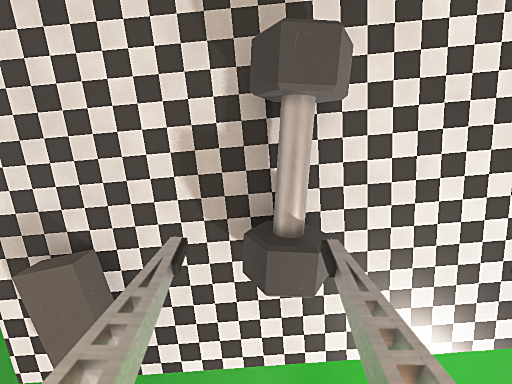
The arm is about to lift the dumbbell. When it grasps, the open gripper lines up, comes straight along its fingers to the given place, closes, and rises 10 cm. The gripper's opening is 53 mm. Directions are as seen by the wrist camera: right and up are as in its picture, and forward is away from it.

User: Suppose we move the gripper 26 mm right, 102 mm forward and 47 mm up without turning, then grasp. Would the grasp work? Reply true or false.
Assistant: true

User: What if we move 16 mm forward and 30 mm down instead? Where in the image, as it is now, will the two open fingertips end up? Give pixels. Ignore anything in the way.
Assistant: (197, 300) and (312, 302)

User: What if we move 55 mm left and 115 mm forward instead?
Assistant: (158, 215) and (221, 216)

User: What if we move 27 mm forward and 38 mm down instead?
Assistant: (202, 307) and (307, 309)

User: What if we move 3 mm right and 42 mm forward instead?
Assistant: (213, 227) and (308, 229)

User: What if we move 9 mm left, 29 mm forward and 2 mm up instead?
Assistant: (185, 227) and (288, 229)

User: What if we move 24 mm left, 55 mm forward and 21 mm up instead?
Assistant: (172, 191) and (259, 192)
